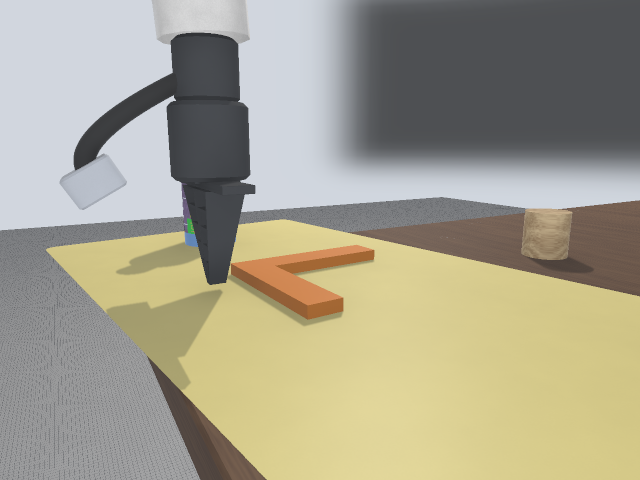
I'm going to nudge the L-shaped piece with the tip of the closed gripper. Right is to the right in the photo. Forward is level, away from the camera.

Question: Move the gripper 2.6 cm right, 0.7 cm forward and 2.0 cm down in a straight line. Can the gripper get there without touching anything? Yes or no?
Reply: No
